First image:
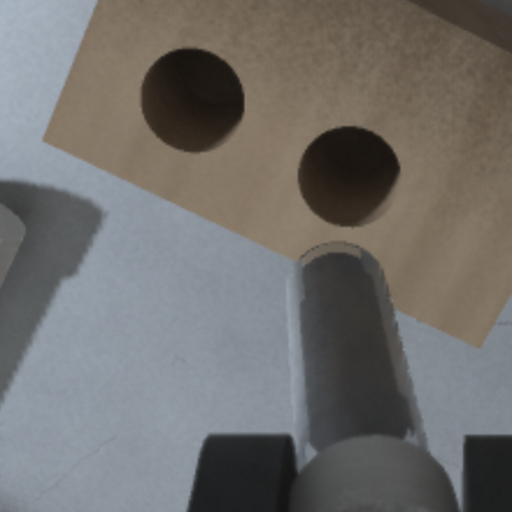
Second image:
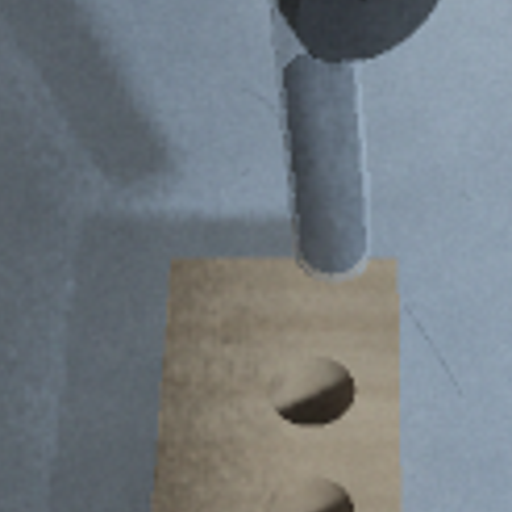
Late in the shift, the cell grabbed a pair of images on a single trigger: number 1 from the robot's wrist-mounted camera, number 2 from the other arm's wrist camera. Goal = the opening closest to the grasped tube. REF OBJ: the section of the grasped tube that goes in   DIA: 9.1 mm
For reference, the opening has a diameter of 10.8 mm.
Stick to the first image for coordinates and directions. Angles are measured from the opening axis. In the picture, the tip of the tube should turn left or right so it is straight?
right
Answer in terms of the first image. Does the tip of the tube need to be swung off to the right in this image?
Yes.
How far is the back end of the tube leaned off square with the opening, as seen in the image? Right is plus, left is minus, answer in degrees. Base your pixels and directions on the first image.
6°
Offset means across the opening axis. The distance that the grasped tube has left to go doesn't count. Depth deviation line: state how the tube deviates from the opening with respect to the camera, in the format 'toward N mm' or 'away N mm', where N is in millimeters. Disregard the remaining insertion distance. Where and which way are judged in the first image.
away 3 mm
